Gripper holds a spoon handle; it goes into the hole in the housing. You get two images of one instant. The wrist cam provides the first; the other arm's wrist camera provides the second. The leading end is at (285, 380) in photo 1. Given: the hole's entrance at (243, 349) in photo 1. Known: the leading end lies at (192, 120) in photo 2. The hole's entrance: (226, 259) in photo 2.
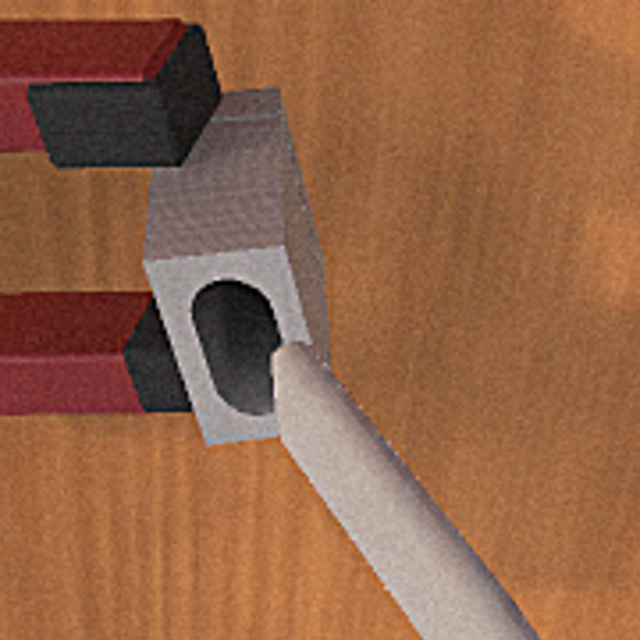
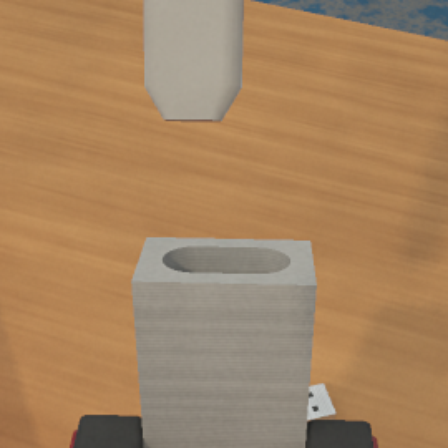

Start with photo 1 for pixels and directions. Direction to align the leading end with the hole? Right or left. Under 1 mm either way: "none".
left
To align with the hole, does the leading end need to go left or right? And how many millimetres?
left, 4.3 mm
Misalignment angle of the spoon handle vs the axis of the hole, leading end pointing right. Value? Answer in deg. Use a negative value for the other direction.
-18
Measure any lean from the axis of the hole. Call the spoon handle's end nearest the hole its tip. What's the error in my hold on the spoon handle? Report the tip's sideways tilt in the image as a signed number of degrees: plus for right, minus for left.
-18°
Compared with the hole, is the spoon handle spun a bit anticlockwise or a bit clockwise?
clockwise
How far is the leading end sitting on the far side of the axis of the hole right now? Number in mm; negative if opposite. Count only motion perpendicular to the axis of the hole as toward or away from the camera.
-5.8
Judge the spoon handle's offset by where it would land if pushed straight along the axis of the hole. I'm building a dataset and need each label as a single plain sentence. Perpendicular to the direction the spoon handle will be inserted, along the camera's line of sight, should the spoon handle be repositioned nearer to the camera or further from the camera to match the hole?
It should be repositioned further from the camera.
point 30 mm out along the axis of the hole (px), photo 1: (242, 493)
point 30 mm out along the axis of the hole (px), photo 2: (226, 8)
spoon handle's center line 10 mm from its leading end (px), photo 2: (193, 35)
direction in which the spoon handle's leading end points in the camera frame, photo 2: [-0.03, 0.97, 0.26]
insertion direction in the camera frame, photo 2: [-0.02, 0.84, 0.55]
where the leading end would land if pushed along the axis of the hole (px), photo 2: (195, 243)
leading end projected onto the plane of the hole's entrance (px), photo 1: (283, 307)
